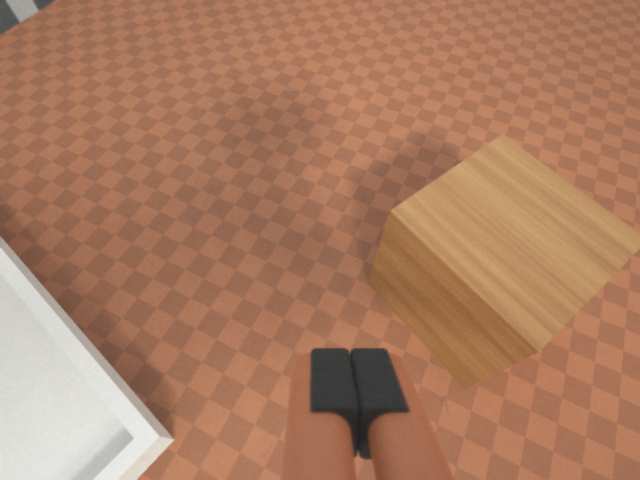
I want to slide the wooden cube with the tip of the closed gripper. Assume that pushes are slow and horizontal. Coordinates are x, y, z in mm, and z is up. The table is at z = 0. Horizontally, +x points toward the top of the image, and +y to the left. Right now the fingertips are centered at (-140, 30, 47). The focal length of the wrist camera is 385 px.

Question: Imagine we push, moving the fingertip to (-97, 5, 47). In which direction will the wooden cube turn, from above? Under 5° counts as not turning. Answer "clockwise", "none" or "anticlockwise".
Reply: clockwise

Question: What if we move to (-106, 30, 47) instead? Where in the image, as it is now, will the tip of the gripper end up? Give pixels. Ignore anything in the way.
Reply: (344, 259)

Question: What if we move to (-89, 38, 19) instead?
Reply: (318, 252)
